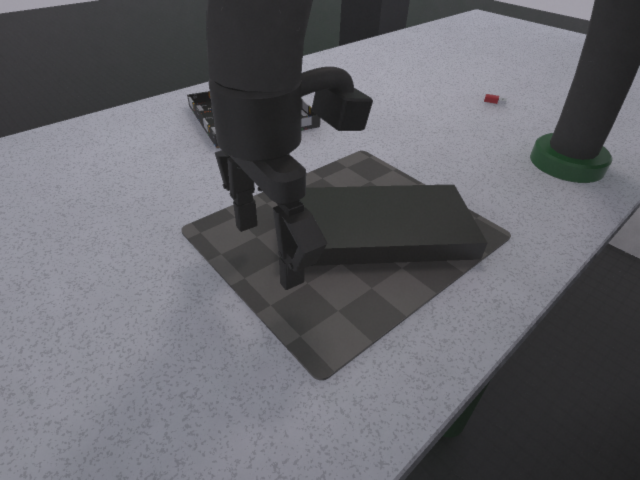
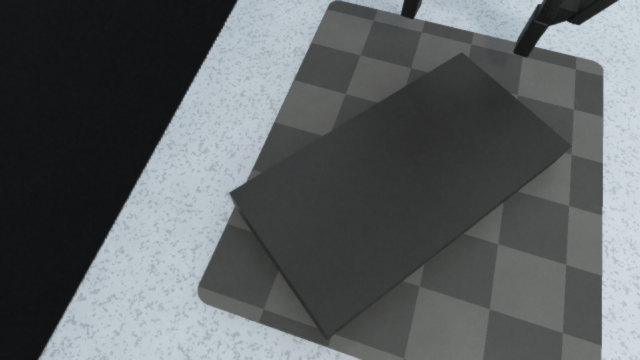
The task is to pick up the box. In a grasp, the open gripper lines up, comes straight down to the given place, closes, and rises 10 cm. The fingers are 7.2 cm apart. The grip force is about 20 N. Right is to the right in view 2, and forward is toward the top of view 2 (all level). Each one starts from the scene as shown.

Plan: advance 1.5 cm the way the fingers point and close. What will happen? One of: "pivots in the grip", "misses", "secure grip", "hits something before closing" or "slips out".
misses

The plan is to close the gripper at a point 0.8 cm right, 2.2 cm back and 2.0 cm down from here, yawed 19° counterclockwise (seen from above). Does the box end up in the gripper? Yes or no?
No
